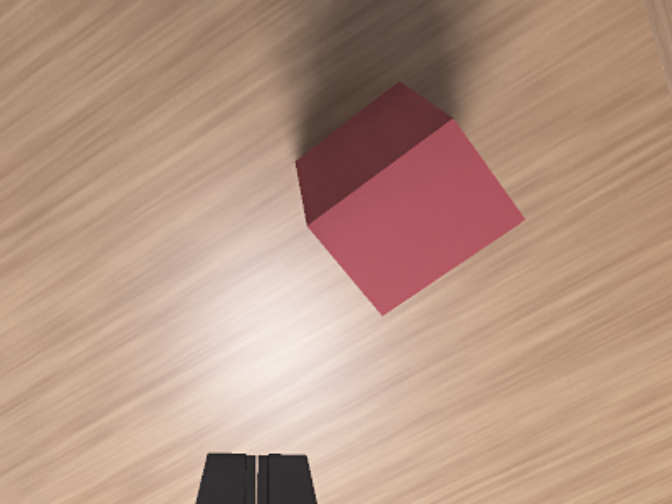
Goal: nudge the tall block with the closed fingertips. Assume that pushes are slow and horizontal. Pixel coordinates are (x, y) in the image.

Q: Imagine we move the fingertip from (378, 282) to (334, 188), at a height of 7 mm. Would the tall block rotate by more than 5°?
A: Yes.
